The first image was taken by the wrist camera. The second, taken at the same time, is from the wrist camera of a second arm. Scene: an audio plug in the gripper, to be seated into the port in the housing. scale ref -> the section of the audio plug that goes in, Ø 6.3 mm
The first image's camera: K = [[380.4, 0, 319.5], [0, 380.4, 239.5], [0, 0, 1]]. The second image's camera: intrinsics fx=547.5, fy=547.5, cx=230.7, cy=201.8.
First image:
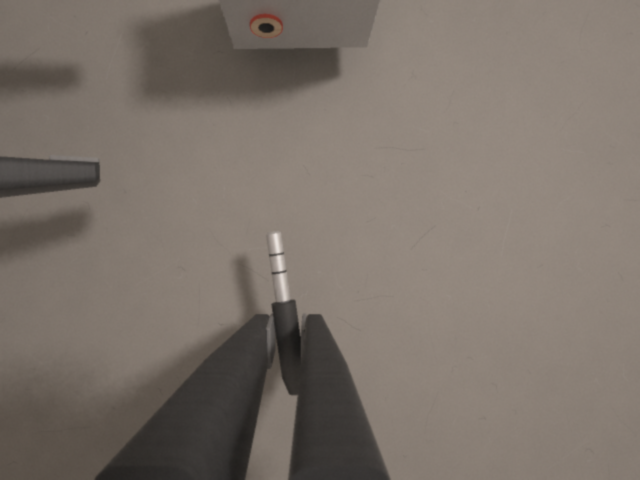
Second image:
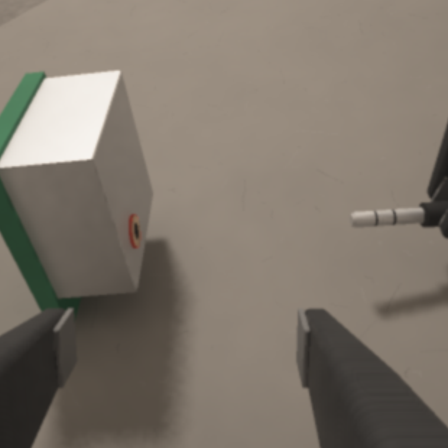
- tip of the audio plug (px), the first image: (273, 231)
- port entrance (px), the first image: (266, 28)
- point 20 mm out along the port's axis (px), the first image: (267, 73)
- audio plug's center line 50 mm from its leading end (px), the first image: (290, 348)
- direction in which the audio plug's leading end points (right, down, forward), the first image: [-0.14, -0.99, -0.04]
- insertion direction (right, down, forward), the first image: [-0.04, -1.00, 0.08]
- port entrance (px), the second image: (136, 231)
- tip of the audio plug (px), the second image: (351, 220)
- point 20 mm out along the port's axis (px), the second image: (184, 226)
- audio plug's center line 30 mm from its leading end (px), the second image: (423, 215)
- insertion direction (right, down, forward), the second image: [-0.99, 0.09, 0.07]
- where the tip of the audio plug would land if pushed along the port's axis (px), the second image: (138, 238)
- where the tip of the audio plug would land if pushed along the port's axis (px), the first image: (267, 33)
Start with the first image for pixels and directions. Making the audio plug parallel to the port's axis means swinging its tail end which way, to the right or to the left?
left
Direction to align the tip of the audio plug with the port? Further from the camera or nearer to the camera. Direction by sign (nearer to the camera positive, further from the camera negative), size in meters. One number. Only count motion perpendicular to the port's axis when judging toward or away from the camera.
0.0041
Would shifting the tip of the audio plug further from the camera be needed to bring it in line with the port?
no
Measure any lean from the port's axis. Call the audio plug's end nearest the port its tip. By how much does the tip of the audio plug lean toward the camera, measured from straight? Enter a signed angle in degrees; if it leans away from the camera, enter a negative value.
6°
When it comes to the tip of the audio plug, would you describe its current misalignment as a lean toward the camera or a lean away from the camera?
Toward
